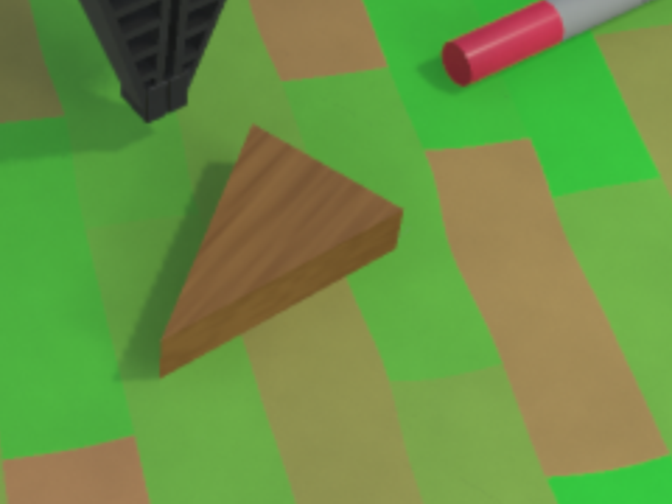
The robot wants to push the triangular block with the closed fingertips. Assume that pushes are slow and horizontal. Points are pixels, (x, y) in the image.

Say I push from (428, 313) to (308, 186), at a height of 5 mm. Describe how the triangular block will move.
It slides, and turns counterclockwise by about 50° (seen from above).
